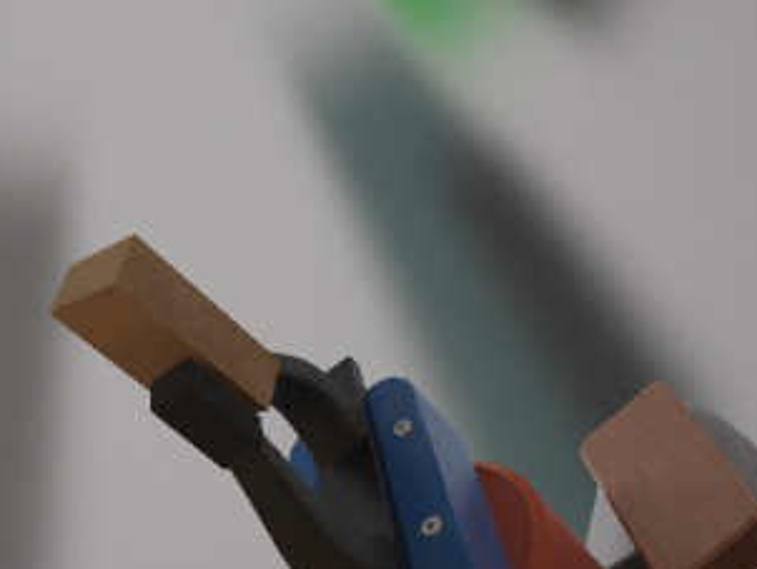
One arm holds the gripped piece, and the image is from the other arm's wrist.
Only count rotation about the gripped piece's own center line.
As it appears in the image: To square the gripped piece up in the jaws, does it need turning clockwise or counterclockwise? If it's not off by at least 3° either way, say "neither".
Counterclockwise
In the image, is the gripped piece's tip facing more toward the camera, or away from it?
Toward
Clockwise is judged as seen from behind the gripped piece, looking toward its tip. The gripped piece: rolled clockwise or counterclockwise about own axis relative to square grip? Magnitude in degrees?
Counterclockwise, 24°
